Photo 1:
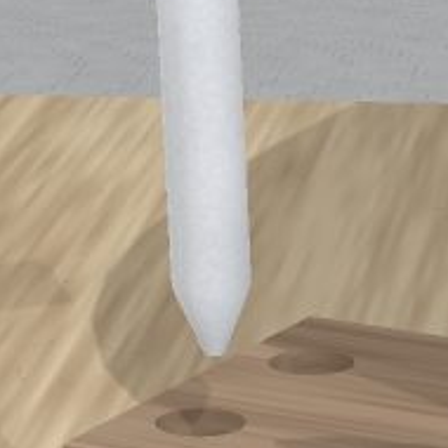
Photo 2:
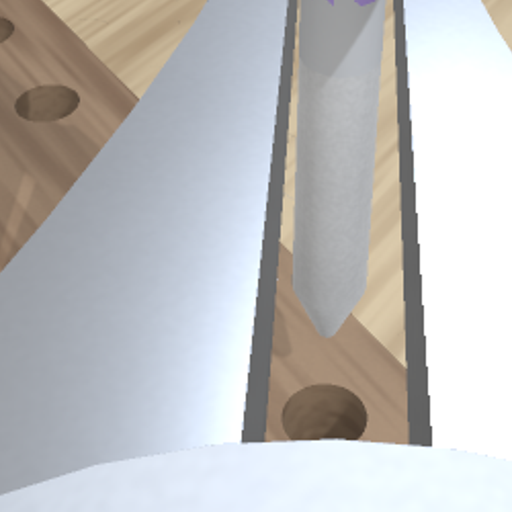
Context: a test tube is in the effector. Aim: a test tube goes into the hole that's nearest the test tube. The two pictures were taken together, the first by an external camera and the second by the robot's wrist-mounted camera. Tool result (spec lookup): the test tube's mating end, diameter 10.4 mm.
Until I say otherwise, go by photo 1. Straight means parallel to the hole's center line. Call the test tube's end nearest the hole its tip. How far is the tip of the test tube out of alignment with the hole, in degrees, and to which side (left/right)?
2 degrees, right

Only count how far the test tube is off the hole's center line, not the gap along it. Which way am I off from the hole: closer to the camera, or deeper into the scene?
Closer to the camera.

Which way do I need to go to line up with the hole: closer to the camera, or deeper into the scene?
Deeper into the scene.

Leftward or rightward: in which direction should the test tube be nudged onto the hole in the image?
Leftward
